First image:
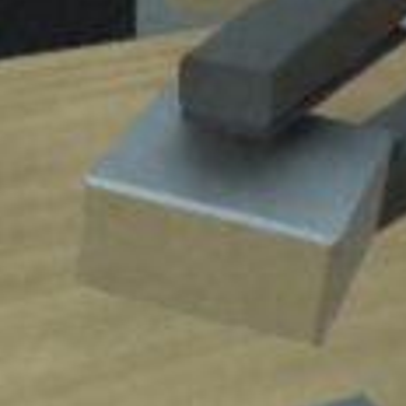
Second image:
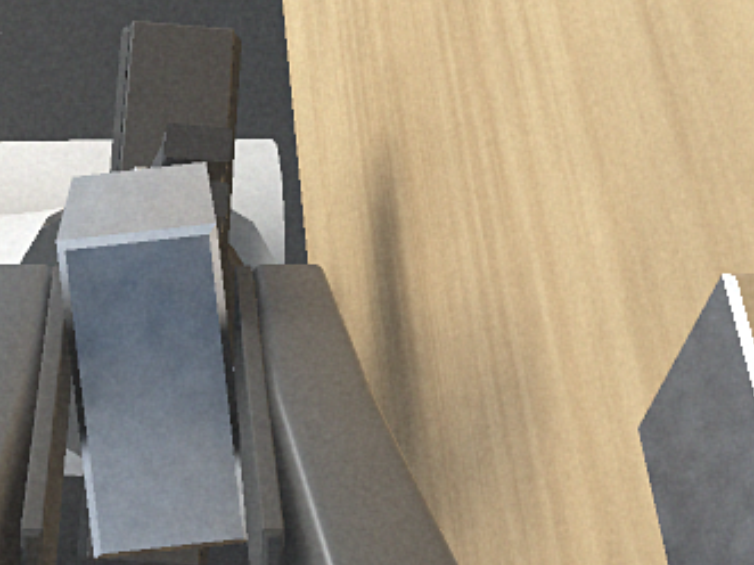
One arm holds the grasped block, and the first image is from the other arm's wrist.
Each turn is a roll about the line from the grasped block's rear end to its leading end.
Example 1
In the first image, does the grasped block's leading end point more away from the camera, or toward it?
Toward

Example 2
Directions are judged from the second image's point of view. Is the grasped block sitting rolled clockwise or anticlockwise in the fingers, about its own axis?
Anticlockwise

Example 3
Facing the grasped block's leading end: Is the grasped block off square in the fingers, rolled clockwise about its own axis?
Yes
